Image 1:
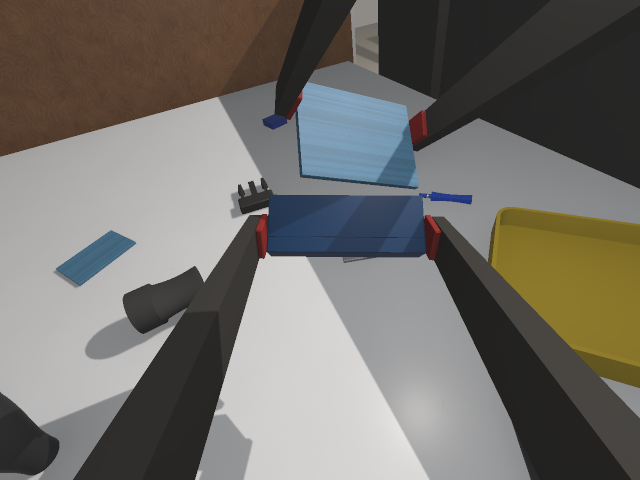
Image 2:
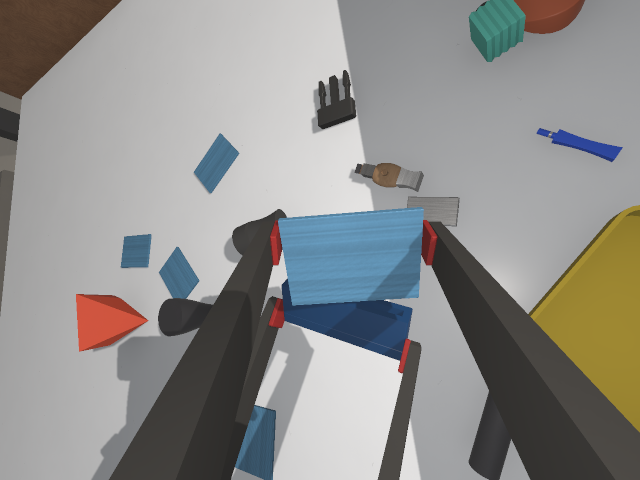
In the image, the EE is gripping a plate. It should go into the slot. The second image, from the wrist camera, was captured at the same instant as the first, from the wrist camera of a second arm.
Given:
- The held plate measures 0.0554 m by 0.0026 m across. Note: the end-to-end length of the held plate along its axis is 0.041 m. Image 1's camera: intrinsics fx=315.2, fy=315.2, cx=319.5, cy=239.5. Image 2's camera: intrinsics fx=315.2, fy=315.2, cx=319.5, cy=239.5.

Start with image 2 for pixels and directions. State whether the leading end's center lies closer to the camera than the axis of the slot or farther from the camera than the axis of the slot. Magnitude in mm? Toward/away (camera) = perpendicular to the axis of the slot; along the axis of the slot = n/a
Closer, 8.3 mm
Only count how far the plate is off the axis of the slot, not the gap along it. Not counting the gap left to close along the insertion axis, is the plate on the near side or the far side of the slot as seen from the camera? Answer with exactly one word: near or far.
near
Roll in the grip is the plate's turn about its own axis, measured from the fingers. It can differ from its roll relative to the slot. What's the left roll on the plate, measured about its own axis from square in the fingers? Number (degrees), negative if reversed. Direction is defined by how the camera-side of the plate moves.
0
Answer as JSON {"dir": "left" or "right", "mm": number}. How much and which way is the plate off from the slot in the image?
{"dir": "right", "mm": 5.1}
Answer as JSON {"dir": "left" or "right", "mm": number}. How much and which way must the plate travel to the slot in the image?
{"dir": "left", "mm": 5.1}
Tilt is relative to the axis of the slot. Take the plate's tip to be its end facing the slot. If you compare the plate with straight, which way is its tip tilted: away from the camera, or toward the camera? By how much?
Toward the camera, 2 degrees
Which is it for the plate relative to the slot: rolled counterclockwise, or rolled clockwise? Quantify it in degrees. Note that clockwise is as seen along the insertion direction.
Counterclockwise, 24°
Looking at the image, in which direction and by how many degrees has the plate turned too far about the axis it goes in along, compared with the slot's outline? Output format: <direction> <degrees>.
counterclockwise 24
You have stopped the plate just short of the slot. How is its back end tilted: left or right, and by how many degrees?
Left, 5°
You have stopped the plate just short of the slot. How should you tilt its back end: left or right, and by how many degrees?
Right, 5°
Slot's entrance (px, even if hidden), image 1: (344, 199)
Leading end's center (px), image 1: (364, 182)
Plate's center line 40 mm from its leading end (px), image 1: (354, 97)
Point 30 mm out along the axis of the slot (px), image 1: (344, 136)
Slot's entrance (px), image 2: (343, 296)
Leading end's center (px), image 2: (354, 300)
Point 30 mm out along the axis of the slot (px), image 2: (345, 241)
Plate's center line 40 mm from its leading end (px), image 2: (349, 217)
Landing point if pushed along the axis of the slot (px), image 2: (354, 308)
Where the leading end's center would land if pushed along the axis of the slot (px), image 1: (364, 194)
